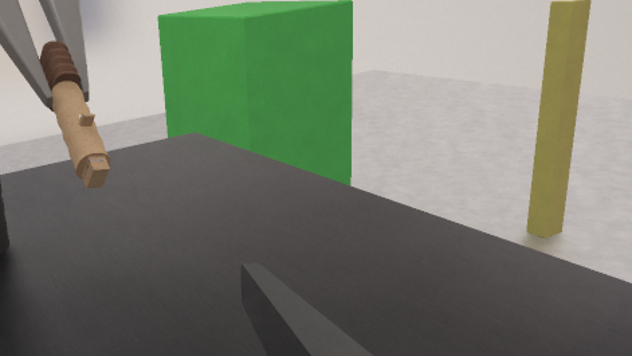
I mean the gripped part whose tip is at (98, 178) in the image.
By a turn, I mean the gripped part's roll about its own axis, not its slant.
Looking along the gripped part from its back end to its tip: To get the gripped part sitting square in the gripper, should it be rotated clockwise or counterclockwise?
Clockwise

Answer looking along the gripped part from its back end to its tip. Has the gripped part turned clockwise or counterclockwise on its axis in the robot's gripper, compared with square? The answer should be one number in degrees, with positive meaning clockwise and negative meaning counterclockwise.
-12.5

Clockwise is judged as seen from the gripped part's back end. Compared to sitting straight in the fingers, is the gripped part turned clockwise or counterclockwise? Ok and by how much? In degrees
12.5° counterclockwise
